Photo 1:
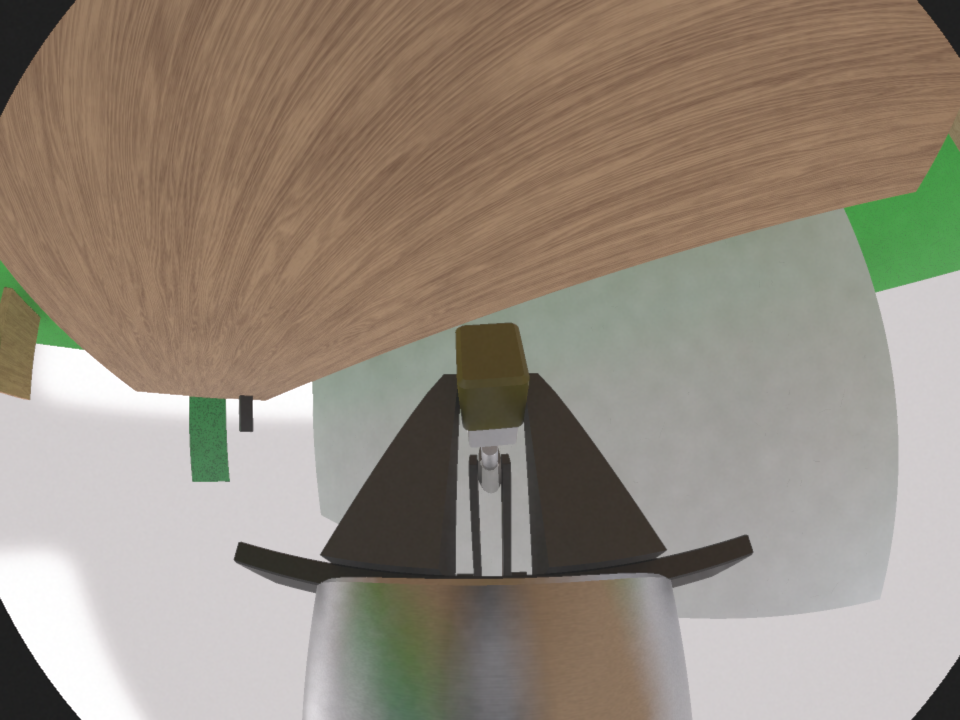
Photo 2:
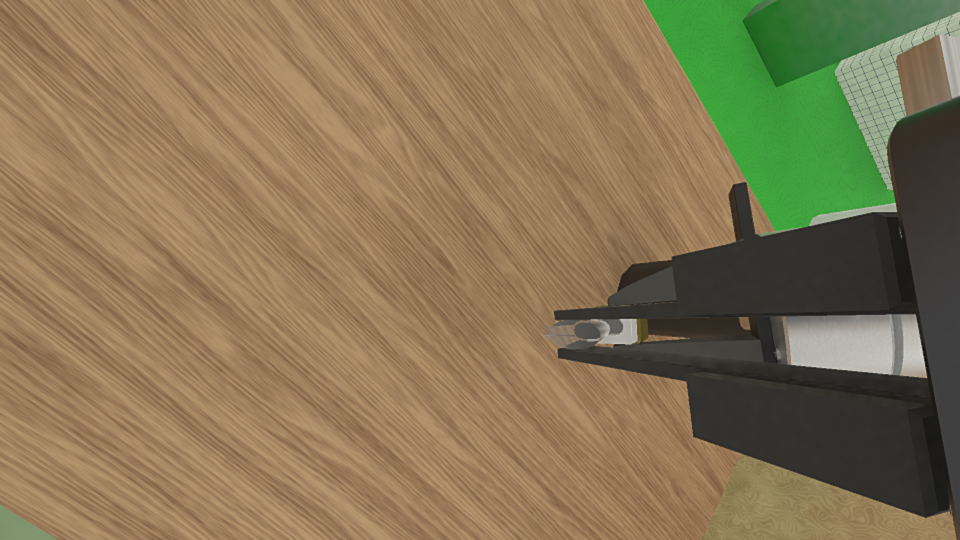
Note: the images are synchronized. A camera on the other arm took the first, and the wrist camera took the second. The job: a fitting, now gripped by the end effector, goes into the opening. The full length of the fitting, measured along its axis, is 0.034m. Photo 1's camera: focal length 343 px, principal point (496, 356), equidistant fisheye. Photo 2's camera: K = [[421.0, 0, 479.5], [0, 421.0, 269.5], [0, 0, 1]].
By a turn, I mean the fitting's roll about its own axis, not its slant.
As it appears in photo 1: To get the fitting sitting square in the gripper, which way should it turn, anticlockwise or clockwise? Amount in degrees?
3.7 deg clockwise
